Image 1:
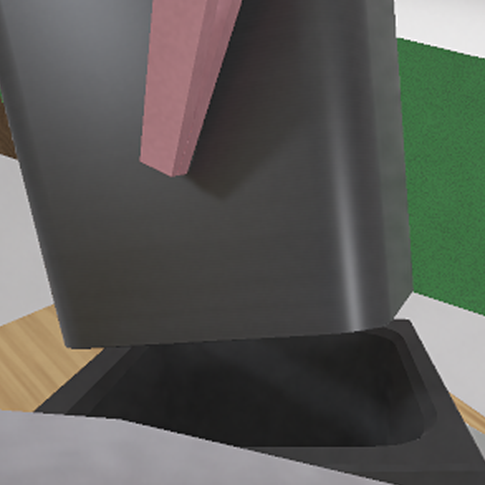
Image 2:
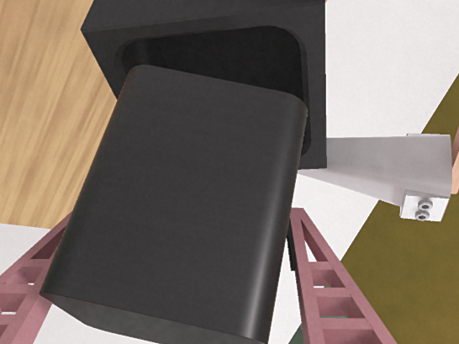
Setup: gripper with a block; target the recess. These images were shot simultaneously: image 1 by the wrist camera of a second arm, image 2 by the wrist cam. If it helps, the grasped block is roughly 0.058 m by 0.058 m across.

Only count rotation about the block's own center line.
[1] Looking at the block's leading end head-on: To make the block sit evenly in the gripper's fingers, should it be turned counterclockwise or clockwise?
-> clockwise
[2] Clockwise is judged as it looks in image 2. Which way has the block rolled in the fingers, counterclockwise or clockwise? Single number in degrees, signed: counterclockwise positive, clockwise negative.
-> -4.0
